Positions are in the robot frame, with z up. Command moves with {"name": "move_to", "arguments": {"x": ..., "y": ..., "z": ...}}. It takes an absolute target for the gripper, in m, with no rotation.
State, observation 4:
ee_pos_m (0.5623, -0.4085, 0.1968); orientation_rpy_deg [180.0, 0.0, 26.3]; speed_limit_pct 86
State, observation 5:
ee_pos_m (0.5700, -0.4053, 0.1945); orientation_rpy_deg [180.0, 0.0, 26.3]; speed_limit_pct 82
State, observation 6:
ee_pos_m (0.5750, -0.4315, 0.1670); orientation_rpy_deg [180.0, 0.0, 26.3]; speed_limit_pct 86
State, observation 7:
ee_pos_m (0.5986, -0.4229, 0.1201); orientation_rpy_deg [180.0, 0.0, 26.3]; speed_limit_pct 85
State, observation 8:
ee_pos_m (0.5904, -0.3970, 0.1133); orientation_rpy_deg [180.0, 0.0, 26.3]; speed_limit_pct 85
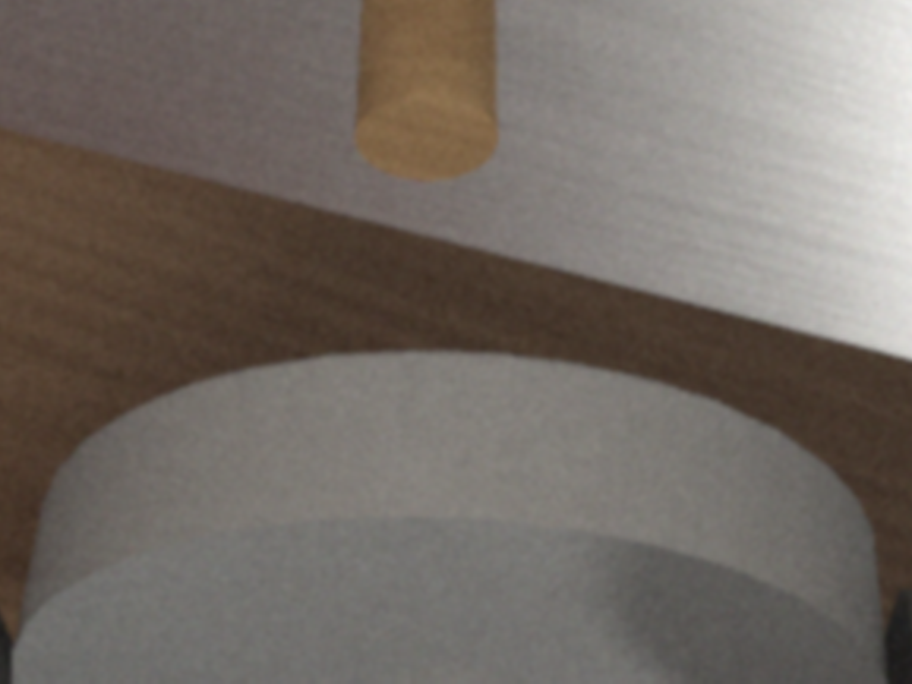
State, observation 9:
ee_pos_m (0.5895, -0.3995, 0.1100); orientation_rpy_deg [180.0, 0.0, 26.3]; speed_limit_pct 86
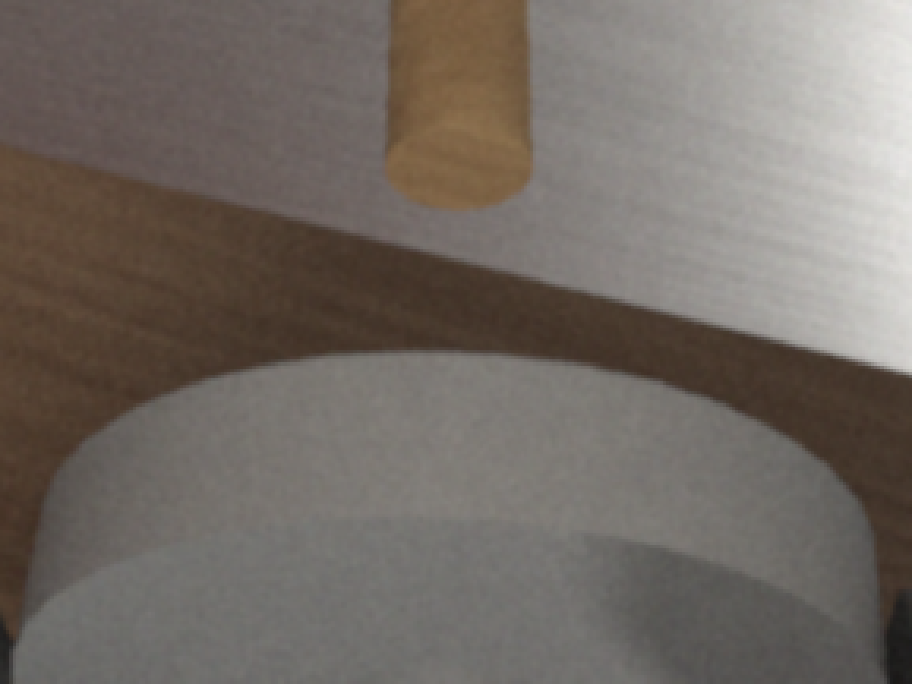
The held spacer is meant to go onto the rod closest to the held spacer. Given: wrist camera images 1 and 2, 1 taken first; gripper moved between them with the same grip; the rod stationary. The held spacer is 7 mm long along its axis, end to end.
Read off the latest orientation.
[180.0, 0.0, 26.3]

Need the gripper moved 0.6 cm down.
{"name": "move_to", "arguments": {"x": 0.5895, "y": -0.3995, "z": 0.1040}}

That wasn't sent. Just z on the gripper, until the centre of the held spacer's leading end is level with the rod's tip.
{"name": "move_to", "arguments": {"x": 0.5895, "y": -0.3995, "z": 0.0884}}
